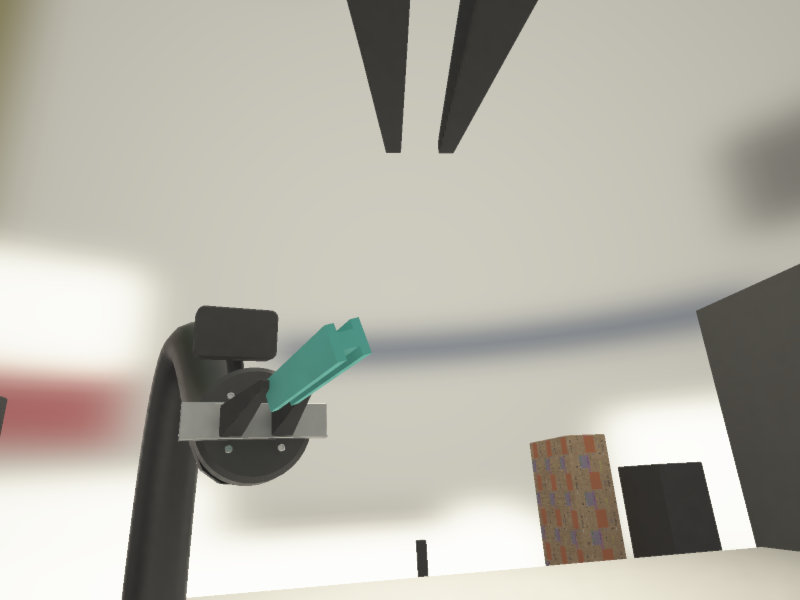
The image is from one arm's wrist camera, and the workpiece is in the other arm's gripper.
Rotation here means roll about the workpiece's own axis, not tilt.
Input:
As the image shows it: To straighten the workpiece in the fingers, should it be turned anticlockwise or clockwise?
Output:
Clockwise

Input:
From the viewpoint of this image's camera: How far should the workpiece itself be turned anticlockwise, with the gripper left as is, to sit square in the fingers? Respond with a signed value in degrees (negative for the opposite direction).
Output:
-19

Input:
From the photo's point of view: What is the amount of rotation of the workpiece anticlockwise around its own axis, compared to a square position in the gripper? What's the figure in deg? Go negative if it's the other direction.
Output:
19

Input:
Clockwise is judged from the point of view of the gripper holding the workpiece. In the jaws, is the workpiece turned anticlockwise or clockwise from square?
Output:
Clockwise
